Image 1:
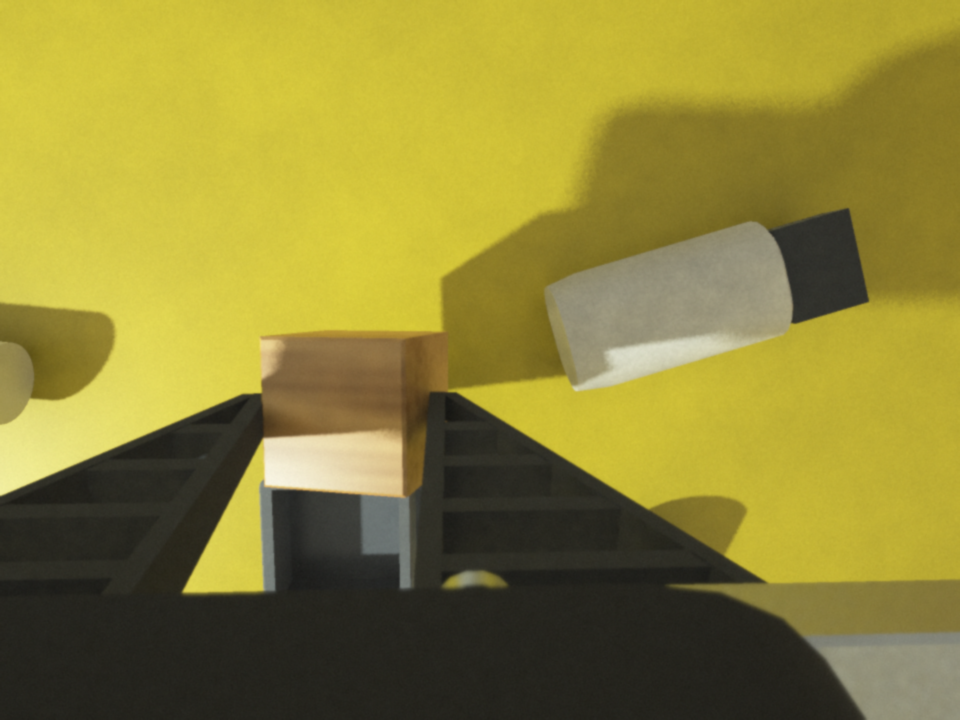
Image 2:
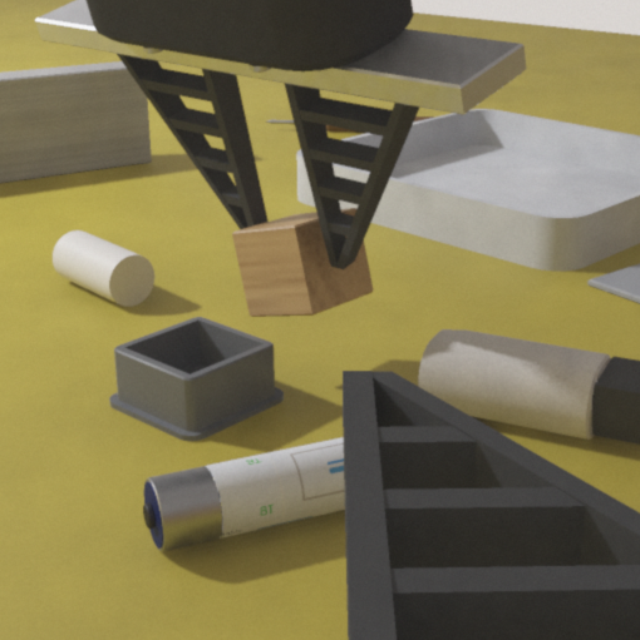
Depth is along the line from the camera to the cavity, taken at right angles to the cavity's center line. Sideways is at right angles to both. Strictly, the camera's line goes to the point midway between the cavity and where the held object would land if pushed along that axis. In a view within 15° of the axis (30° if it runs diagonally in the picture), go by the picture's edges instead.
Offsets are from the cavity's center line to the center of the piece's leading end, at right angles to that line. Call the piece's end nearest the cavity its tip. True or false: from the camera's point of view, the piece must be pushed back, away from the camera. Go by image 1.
True
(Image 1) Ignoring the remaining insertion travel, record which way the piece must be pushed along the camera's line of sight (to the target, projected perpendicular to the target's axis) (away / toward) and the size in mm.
Away, 31.5 mm
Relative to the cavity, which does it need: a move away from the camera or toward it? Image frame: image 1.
away
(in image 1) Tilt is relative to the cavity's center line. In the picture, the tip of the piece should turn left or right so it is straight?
left
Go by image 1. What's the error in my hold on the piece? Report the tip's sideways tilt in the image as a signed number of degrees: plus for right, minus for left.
14.6°
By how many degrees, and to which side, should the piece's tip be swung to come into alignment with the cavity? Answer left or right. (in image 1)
14.6 degrees, left
